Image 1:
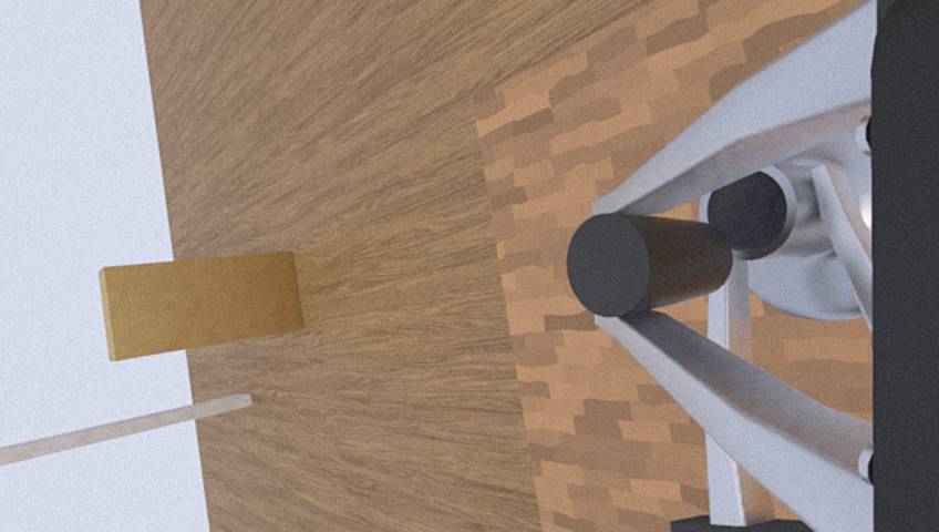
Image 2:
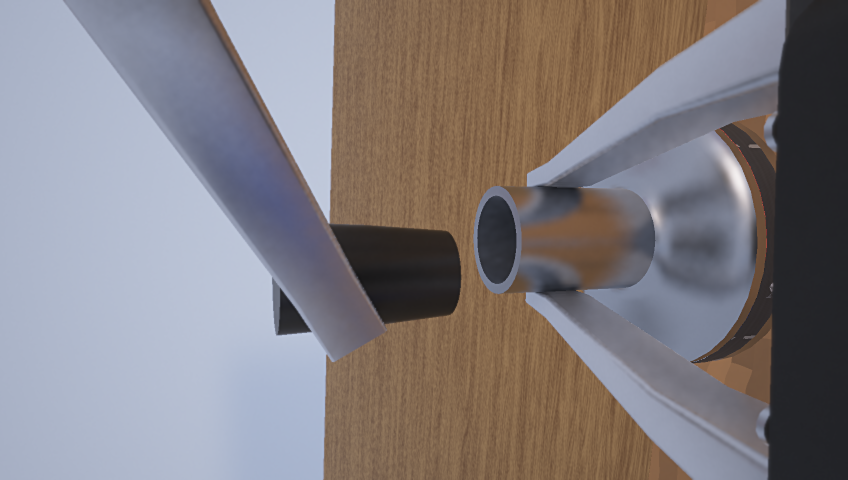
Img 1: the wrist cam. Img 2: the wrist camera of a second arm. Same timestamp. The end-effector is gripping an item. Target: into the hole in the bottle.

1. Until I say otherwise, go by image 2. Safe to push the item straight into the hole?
Not yet. Shift the item 8.6 mm up in the image and 11.6 mm farther from the camera. Then guide it straight in.
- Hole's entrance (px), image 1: (744, 210)
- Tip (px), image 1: (697, 258)
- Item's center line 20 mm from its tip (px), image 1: (656, 261)
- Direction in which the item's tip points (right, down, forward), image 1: [0.78, -0.04, 0.62]
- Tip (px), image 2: (445, 272)
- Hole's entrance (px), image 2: (495, 239)
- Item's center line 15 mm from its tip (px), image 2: (387, 274)
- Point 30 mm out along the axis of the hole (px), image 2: (394, 241)
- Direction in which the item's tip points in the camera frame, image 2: [0.95, -0.01, 0.32]
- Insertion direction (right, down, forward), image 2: [0.95, -0.01, 0.32]
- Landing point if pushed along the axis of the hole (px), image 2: (515, 270)
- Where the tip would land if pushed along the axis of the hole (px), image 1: (733, 255)
